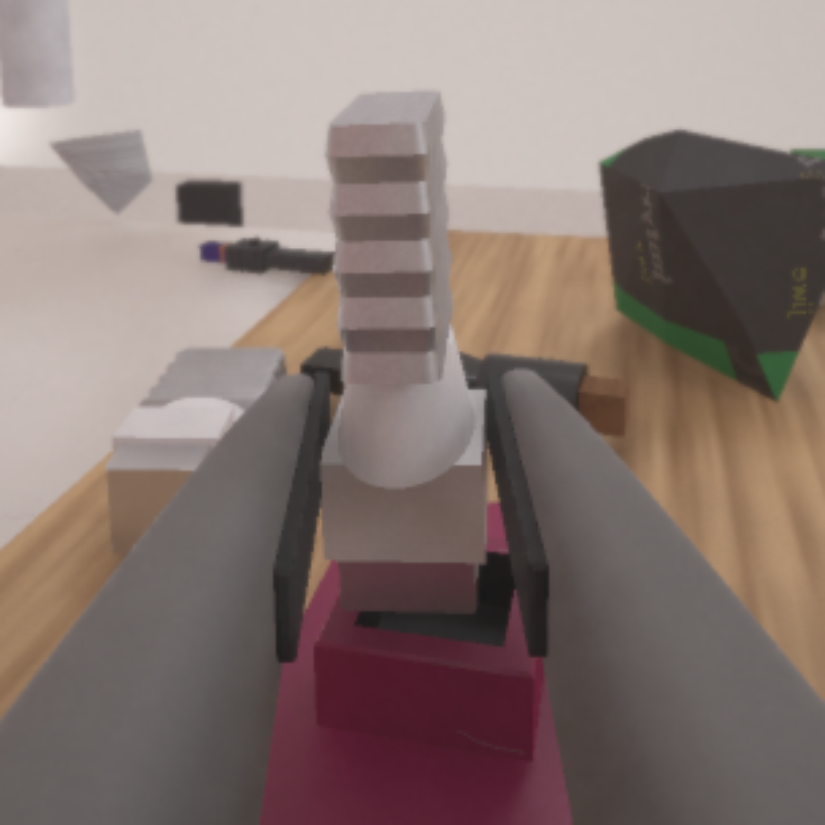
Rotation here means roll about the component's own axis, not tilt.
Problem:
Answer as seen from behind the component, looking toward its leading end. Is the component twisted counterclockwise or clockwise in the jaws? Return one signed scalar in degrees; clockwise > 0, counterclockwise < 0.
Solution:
6

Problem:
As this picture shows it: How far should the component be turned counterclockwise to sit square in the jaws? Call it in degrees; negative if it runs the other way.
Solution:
6

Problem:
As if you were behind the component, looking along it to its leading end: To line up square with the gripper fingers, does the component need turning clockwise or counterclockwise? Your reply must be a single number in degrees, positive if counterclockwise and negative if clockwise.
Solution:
6
